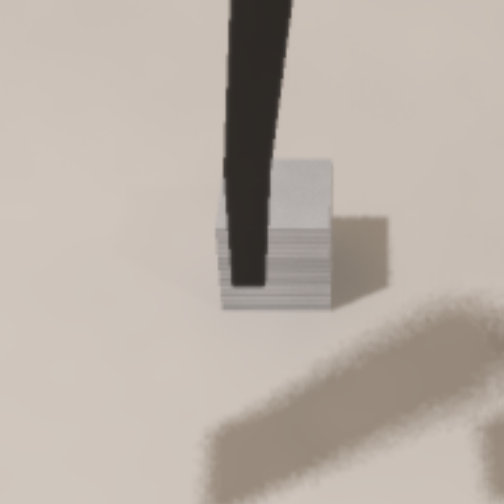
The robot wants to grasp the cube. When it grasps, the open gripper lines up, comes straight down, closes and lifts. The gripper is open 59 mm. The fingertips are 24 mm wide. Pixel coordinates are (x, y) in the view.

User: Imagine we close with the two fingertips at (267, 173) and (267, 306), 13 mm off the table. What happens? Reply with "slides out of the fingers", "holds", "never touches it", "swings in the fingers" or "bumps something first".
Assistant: holds
